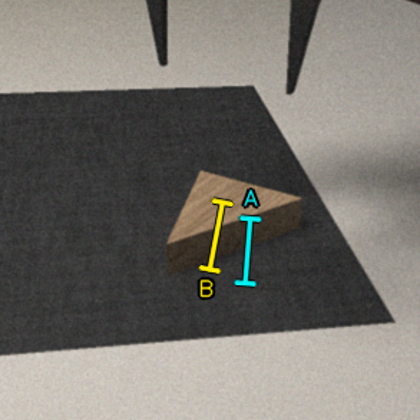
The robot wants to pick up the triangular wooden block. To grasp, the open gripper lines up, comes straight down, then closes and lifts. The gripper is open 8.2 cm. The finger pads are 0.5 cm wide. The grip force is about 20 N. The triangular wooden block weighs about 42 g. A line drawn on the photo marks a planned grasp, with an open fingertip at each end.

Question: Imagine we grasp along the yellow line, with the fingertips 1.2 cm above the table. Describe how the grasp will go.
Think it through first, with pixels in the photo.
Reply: Open fingertips: (209, 269) and (222, 202)
Way in: a finger hits the triangular wooden block at (219, 189).
Answer: A finger hits the triangular wooden block on the way in.
